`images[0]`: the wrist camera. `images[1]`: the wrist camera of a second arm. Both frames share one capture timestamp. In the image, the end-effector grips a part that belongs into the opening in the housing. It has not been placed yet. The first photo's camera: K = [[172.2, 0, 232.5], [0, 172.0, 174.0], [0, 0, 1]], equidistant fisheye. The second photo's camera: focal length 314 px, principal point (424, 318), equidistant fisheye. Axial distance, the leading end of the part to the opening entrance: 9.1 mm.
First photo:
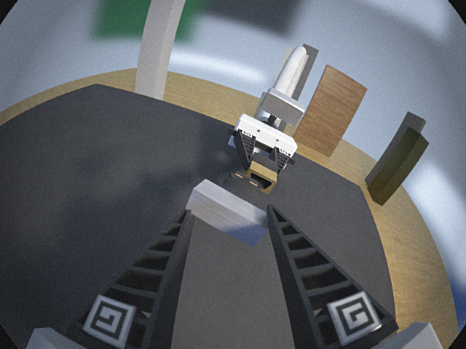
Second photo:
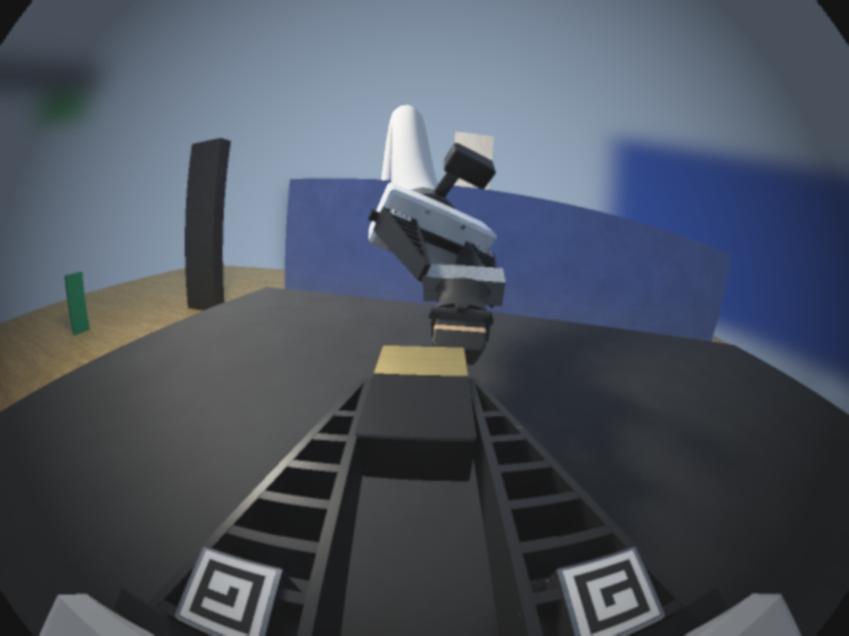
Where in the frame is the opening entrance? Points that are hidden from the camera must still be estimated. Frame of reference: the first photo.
(259, 181)
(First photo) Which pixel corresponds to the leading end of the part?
(245, 180)
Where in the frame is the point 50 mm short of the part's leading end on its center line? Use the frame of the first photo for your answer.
(234, 200)
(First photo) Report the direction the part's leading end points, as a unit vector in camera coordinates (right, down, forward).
[0.23, -0.27, 0.94]
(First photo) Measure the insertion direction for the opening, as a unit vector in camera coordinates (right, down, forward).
[0.21, -0.46, 0.86]
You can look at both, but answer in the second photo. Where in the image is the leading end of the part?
(457, 356)
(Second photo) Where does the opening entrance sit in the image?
(423, 366)
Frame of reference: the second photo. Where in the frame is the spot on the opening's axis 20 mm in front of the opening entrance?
(425, 344)
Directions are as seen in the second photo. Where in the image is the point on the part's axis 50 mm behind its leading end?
(462, 299)
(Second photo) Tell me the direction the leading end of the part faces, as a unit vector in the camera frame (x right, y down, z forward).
[-0.14, 0.54, -0.83]
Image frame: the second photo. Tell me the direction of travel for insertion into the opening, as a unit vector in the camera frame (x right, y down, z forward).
[-0.04, 0.38, -0.92]
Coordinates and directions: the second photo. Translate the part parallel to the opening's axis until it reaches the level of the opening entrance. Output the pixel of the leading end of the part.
(459, 367)
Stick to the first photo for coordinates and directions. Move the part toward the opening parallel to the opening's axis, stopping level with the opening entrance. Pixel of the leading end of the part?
(247, 175)
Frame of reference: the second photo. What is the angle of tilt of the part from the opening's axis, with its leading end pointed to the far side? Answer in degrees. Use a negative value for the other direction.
10
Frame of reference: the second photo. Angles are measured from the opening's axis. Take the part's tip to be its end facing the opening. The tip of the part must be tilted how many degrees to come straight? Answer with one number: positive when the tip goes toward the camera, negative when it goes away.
+10°
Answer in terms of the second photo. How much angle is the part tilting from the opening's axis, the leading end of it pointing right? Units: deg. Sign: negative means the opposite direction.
-6
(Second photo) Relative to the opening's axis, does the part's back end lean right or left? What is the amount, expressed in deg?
right, 6 degrees
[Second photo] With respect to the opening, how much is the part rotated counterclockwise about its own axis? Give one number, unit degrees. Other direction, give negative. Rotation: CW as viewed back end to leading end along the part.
0
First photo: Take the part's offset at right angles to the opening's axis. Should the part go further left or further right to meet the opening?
right
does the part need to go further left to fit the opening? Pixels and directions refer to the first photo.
no
